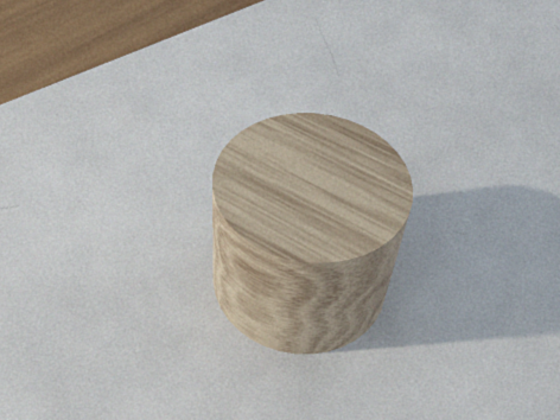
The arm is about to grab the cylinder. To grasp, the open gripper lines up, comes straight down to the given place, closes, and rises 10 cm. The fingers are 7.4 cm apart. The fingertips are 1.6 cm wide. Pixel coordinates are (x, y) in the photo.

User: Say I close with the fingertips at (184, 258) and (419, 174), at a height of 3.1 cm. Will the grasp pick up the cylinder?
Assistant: Yes.
